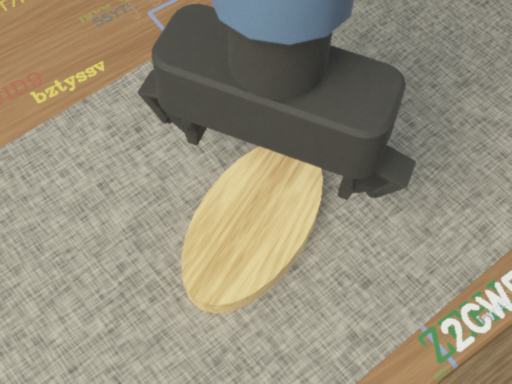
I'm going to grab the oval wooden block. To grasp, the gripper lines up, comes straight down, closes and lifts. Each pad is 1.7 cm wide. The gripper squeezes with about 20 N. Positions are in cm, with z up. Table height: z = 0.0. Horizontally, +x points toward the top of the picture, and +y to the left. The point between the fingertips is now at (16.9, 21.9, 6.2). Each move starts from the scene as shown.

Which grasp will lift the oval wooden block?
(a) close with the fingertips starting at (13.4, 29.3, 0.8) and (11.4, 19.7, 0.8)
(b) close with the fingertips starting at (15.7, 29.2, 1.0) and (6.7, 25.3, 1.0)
(a)
